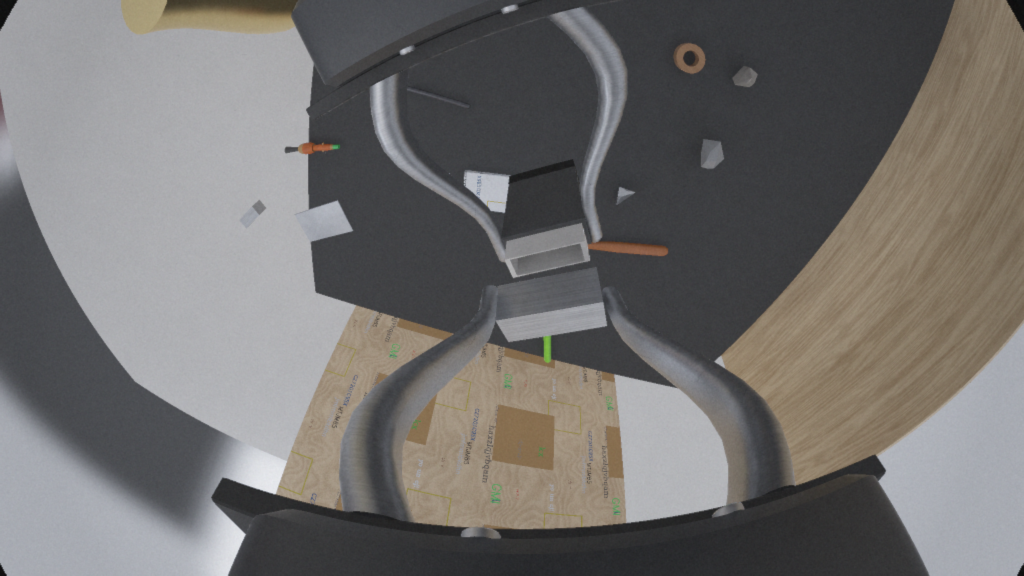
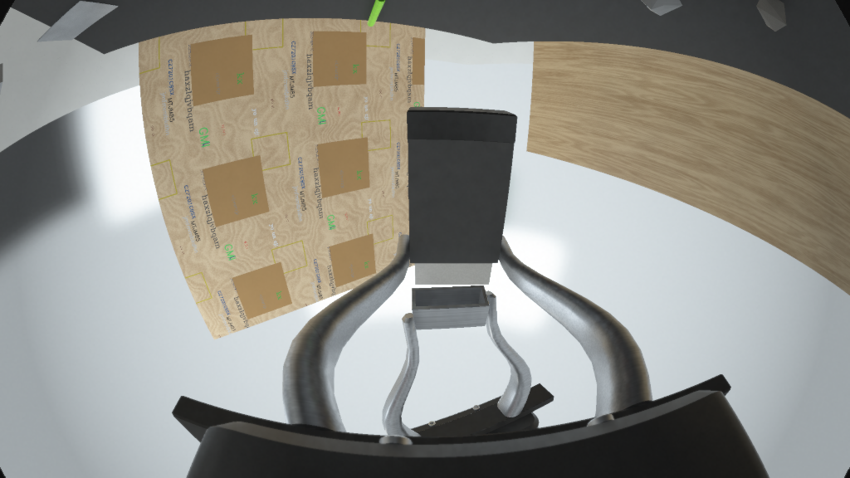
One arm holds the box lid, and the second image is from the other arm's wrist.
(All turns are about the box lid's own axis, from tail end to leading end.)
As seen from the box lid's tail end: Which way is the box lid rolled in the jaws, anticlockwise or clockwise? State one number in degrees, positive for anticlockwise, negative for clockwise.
17

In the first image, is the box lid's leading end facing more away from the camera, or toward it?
away
